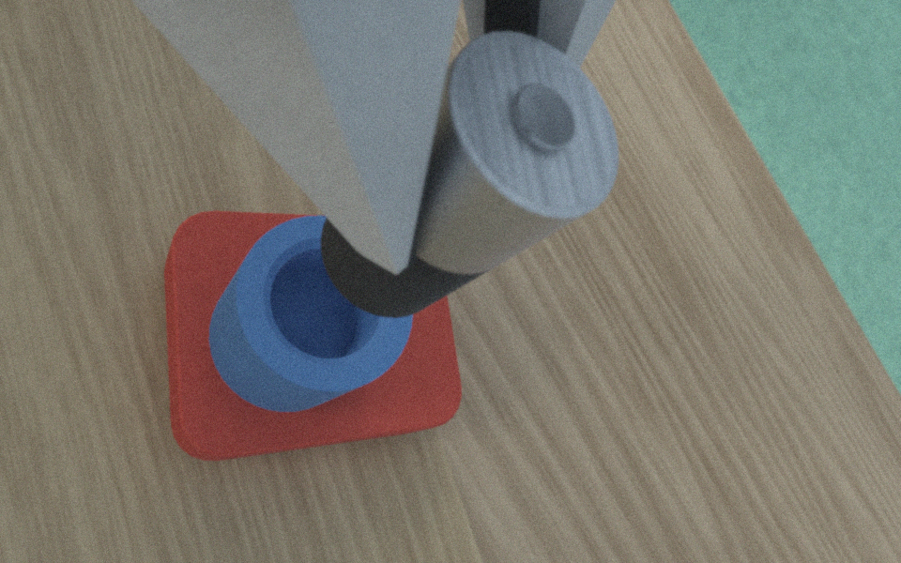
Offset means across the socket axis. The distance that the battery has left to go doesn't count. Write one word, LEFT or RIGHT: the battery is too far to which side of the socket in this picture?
RIGHT
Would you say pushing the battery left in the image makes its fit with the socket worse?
No
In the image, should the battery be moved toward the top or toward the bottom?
Bottom
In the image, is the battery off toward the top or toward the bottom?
Top
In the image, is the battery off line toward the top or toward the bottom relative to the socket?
Toward the top
